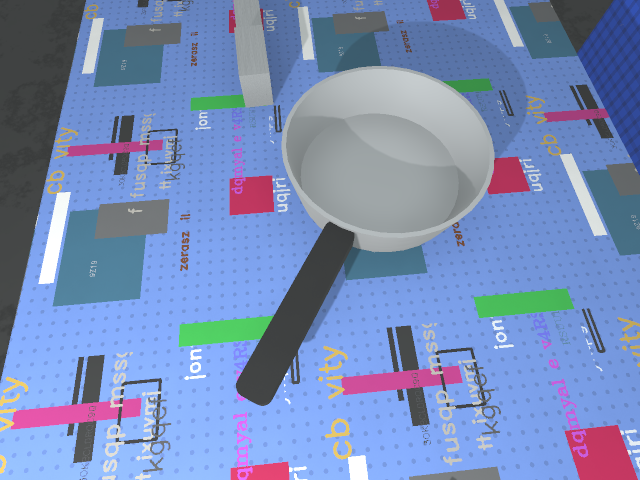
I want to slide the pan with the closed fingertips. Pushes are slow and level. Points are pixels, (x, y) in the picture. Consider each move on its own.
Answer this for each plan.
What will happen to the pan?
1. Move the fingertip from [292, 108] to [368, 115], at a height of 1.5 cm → It slides, and turns clockwise by about 30° (seen from above).
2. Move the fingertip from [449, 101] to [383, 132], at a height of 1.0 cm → It slides, and turns counterclockwise by about 10° (seen from above).
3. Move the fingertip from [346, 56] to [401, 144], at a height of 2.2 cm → It slides, and turns clockwise by about 25° (seen from above).
